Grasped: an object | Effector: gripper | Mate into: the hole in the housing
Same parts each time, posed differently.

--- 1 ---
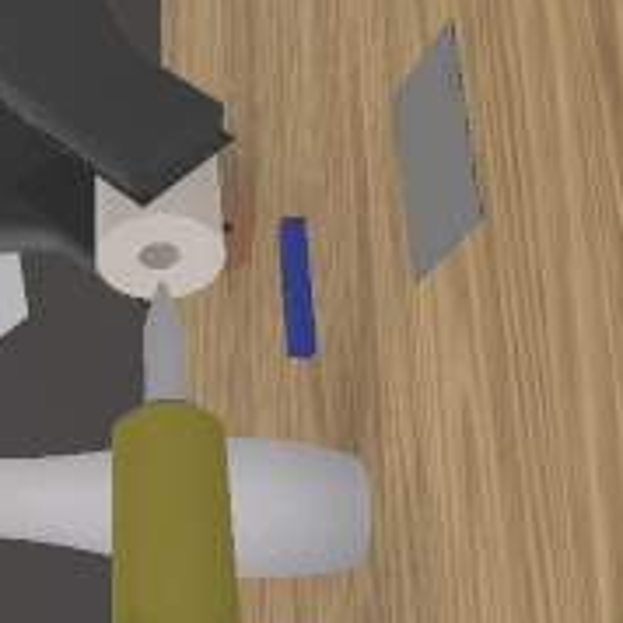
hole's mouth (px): (160, 258)
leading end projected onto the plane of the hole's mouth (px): (160, 258)
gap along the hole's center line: 4.2 mm

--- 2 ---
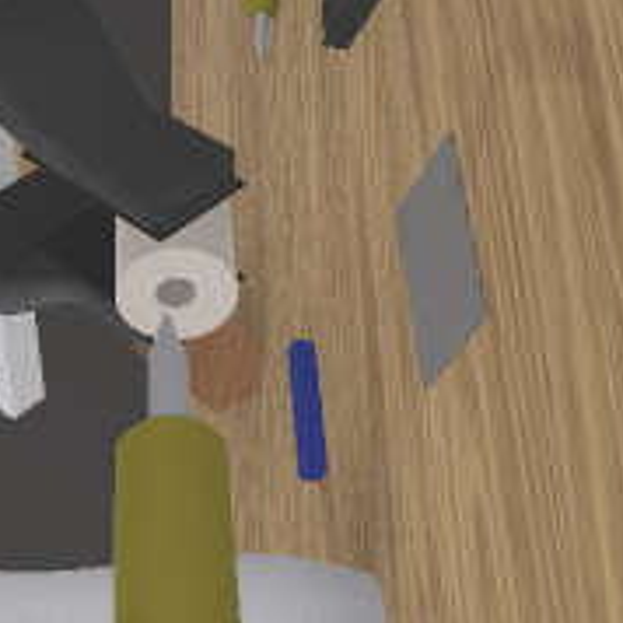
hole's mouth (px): (176, 294)
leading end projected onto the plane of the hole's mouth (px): (164, 282)
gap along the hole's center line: 6.7 mm

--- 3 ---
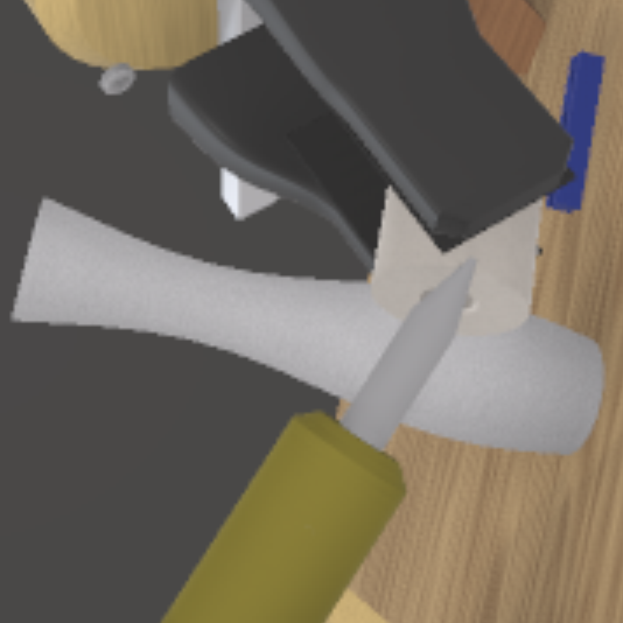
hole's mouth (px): (448, 301)
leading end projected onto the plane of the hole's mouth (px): (474, 255)
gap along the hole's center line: 0.3 mm

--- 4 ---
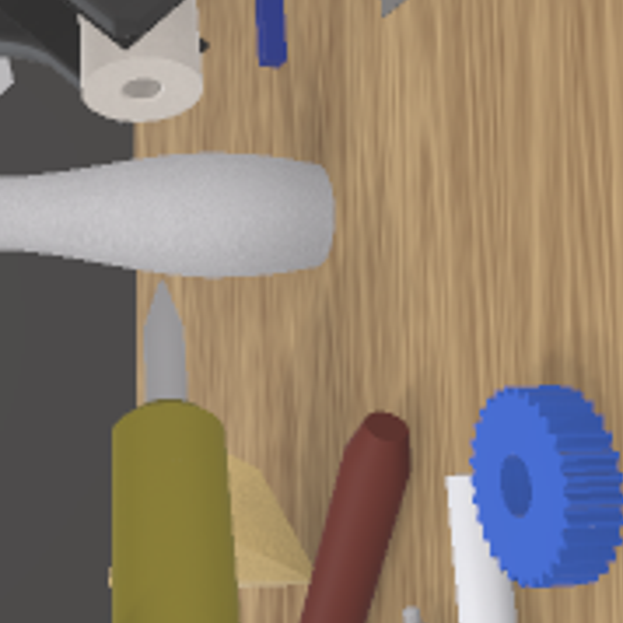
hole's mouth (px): (142, 90)
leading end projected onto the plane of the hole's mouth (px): (150, 90)
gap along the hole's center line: 29.4 mm

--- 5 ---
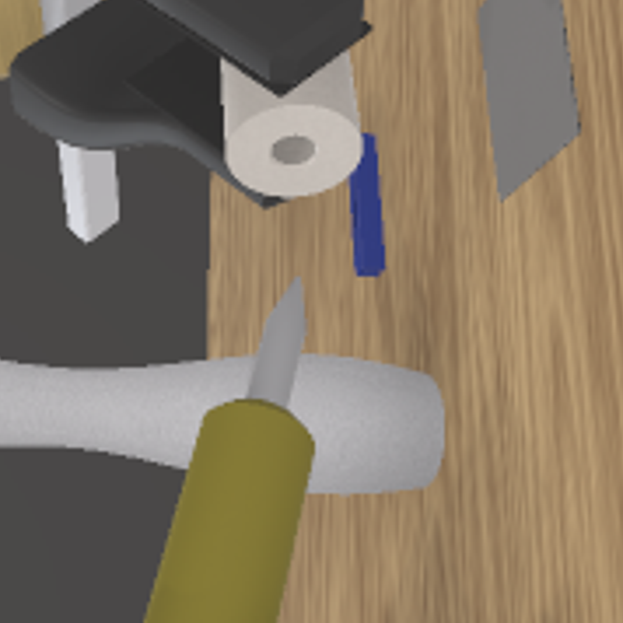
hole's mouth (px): (294, 152)
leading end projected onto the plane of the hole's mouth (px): (292, 213)
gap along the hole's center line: 10.7 mm

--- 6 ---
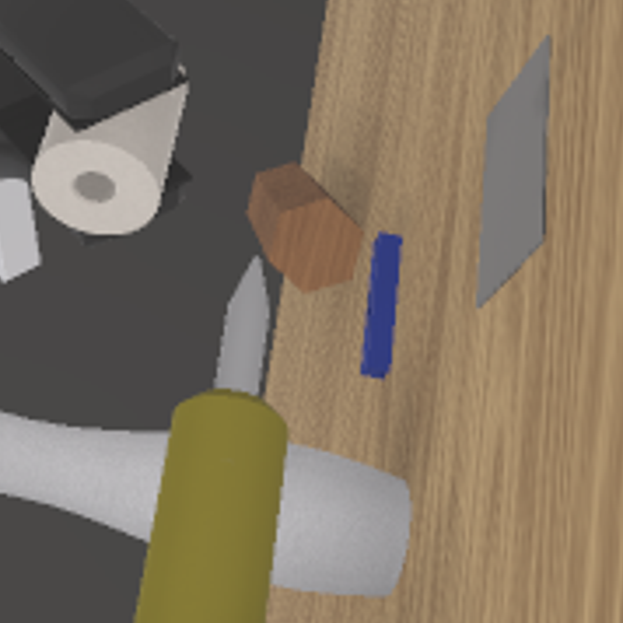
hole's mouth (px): (95, 189)
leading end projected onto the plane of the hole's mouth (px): (263, 217)
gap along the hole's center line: 7.2 mm

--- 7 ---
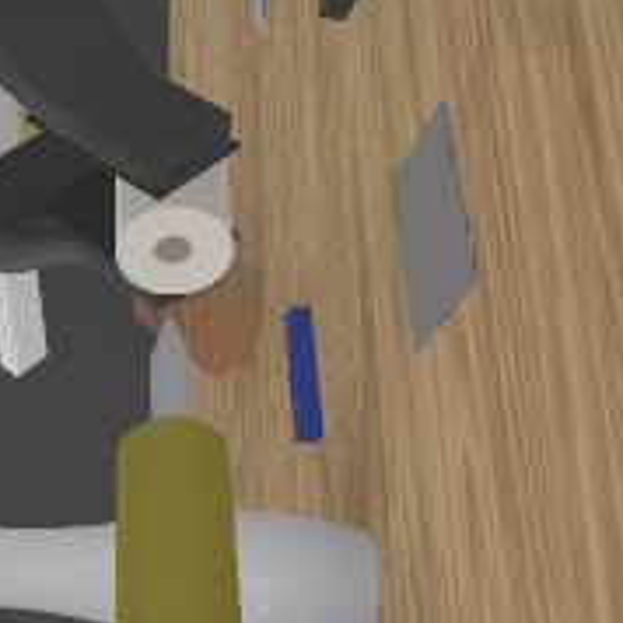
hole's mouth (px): (174, 251)
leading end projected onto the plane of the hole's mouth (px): (165, 239)
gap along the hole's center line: 16.1 mm
